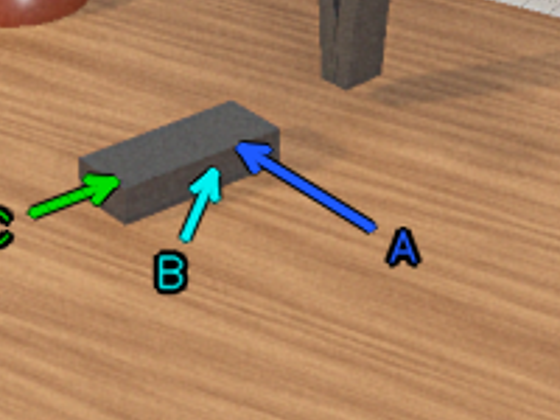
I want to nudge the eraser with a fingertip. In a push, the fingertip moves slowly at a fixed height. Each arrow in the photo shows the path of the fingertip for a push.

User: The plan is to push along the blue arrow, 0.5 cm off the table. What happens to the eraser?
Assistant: It slides, and turns counterclockwise by about 20° (seen from above).

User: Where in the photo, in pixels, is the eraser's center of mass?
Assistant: (180, 161)

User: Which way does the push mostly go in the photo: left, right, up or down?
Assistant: left
